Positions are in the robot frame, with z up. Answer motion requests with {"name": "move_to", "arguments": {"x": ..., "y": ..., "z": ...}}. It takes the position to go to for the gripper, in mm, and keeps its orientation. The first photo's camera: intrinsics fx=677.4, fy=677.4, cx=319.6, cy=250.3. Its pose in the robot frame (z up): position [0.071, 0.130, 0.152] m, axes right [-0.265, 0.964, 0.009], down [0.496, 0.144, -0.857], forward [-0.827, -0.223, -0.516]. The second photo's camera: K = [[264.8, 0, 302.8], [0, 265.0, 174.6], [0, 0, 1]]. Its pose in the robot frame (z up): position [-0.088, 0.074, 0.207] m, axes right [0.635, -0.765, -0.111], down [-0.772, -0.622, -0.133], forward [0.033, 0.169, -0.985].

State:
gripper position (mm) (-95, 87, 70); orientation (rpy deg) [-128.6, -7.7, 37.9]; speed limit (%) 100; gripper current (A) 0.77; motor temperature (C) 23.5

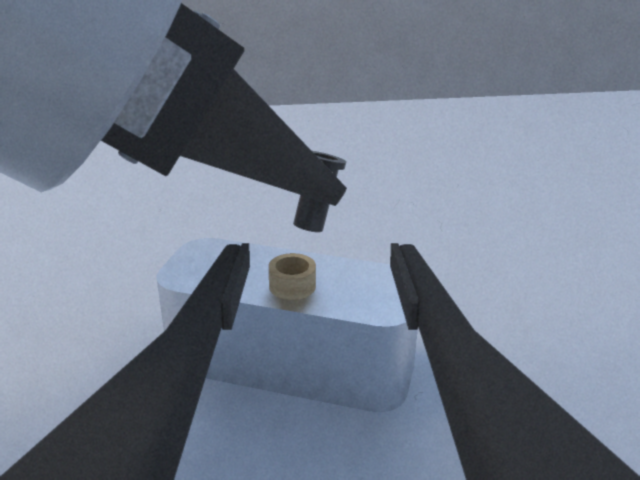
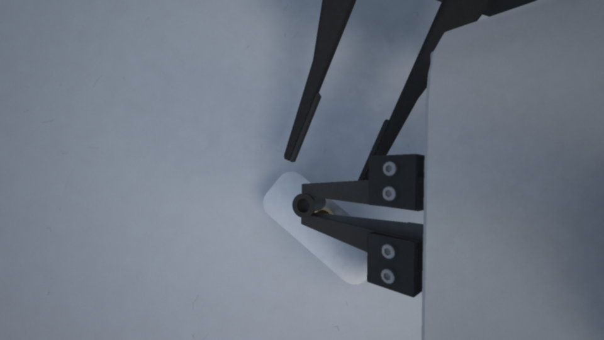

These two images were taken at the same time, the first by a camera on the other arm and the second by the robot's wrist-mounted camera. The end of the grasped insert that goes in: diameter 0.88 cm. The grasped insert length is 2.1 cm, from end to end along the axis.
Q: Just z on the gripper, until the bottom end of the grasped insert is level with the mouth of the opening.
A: {"name": "move_to", "arguments": {"x": -95, "y": 87, "z": 52}}

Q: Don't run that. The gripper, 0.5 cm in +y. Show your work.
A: Now at (-95, 87, 70)
Move by (0, 5, 0)
x: -95 + 0 = -95
y: 87 + 5 = 92
z: 70 + 0 = 70
Answer: {"name": "move_to", "arguments": {"x": -95, "y": 92, "z": 70}}
